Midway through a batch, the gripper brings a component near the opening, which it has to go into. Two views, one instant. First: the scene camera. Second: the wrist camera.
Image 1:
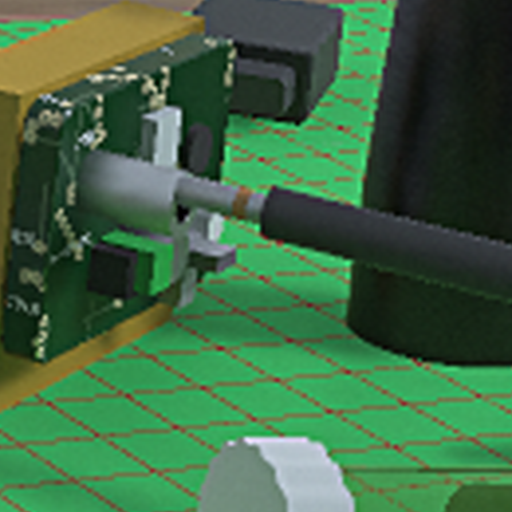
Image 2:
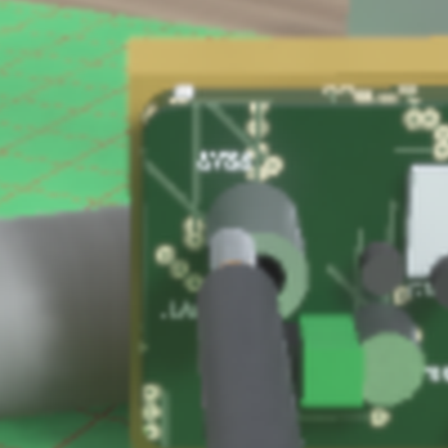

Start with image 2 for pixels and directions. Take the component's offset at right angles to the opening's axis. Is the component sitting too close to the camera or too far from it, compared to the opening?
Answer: Too close

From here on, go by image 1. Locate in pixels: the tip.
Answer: [180, 188]

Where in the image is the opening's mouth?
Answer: [184, 206]

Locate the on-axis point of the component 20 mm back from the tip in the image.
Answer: [324, 225]

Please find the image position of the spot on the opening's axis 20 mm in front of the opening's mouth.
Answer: [327, 243]

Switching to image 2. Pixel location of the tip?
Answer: [230, 248]

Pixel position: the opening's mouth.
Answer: [259, 279]

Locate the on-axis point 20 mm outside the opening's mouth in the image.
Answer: [271, 368]

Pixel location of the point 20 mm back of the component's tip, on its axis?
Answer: [240, 336]

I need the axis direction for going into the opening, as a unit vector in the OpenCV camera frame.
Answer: [0.00, -0.54, 0.84]

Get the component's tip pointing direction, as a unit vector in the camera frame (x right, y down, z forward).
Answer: [0.00, -0.54, 0.84]

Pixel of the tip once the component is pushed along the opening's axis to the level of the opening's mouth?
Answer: [230, 247]

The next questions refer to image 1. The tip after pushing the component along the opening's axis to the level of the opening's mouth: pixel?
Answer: [178, 188]

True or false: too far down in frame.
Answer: False

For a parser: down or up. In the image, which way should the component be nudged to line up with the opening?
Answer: down

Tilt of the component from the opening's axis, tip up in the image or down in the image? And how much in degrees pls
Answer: 0°
